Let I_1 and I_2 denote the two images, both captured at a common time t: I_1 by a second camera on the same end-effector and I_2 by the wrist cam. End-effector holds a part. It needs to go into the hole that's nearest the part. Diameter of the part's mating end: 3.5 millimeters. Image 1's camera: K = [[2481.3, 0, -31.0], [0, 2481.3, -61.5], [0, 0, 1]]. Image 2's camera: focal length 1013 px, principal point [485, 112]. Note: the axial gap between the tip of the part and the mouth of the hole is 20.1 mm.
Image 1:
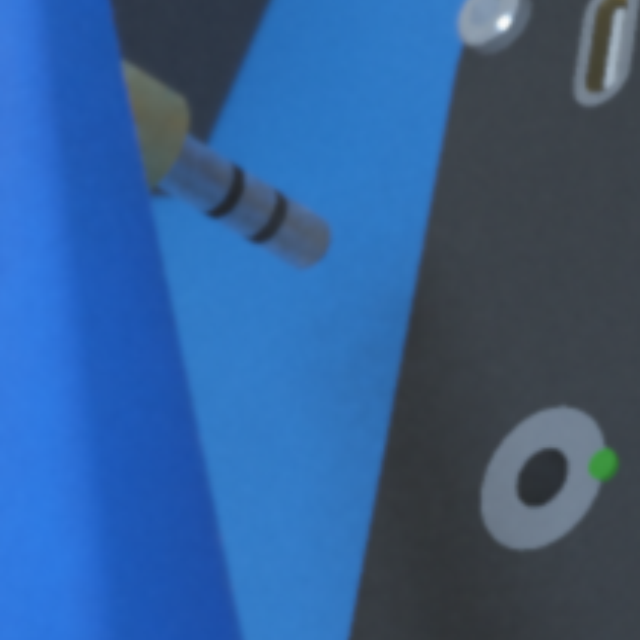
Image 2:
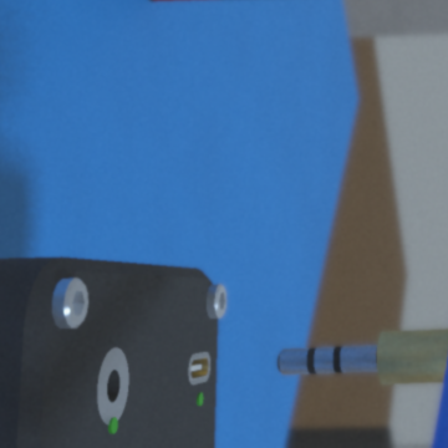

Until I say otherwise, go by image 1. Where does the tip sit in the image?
[315, 247]

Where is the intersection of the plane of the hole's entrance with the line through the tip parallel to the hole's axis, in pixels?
[526, 398]

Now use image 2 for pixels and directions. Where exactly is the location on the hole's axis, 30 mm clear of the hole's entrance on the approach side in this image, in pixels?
[344, 382]

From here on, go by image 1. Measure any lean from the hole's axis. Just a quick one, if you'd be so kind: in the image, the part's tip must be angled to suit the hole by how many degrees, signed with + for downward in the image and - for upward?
+4°

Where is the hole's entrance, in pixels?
[542, 477]

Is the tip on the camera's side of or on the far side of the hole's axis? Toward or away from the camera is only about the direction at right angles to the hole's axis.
far side

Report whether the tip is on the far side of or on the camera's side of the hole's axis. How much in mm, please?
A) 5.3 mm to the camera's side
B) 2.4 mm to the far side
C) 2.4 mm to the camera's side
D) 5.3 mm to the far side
D

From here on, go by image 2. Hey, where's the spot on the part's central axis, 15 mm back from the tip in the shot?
[390, 357]

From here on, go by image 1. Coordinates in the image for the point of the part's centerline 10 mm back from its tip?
[197, 175]

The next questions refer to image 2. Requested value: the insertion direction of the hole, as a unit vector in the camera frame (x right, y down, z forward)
[-1.00, 0.03, 0.05]

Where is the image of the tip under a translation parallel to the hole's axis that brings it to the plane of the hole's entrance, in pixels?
[132, 364]

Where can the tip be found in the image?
[279, 362]

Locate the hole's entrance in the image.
[113, 386]

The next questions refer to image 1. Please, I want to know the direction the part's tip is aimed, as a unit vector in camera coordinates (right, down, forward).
[0.76, 0.48, 0.43]

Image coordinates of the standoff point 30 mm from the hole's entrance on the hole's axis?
[208, 244]

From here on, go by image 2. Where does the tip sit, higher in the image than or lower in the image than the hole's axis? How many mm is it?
2.7 mm higher

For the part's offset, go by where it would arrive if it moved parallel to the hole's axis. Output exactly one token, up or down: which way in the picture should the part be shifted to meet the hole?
down
